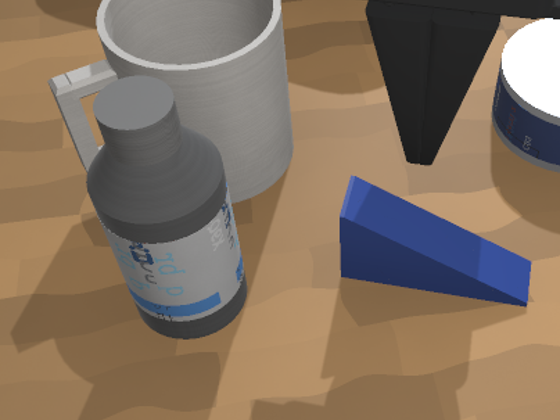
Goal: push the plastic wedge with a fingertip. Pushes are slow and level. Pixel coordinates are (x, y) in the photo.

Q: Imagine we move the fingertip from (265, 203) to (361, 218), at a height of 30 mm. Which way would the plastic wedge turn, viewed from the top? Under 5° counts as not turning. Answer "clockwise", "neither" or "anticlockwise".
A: neither
